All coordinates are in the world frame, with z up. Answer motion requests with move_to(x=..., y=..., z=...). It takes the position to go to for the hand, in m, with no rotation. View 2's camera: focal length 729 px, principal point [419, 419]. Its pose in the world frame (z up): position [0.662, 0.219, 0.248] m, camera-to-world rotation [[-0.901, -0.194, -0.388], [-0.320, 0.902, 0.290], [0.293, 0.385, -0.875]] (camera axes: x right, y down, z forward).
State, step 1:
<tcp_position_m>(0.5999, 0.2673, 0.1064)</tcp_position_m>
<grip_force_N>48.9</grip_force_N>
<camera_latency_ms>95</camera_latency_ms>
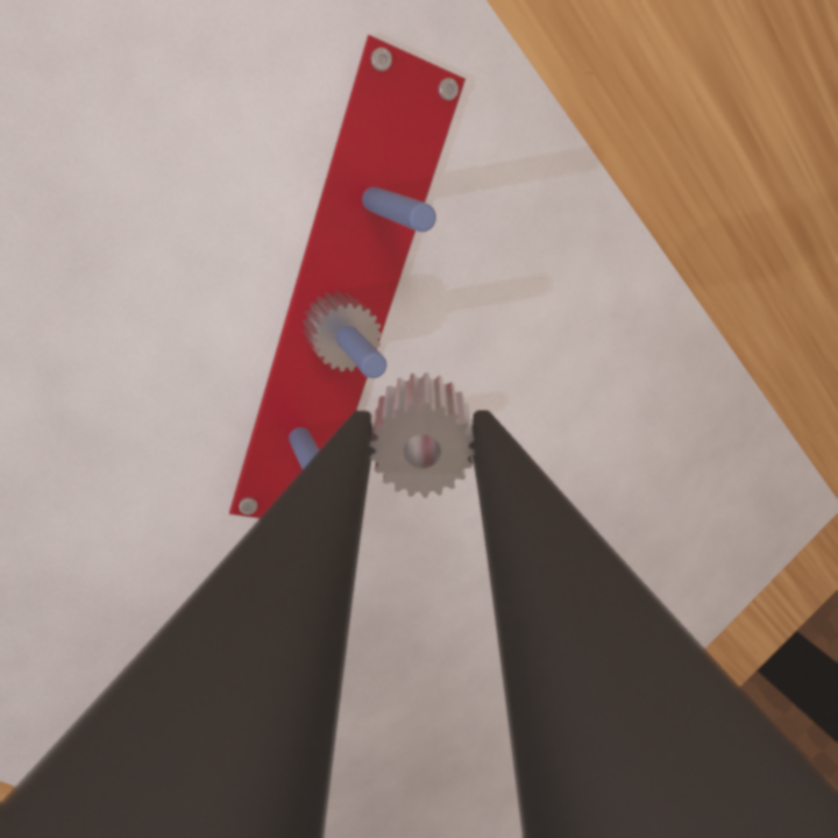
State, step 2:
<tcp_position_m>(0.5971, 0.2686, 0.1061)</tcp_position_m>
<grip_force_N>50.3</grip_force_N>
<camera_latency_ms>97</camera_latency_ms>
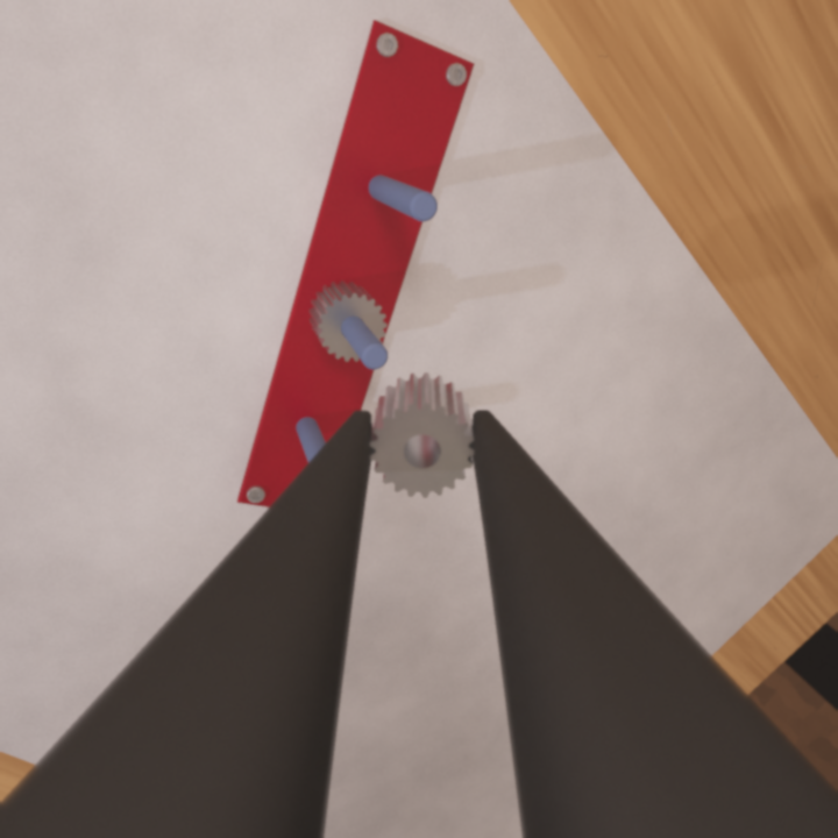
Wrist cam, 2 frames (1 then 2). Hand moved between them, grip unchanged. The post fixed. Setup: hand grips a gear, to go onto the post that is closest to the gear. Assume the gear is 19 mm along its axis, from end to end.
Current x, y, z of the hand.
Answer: (0.5971, 0.2686, 0.1061)
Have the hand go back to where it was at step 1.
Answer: move_to(x=0.5999, y=0.2673, z=0.1064)
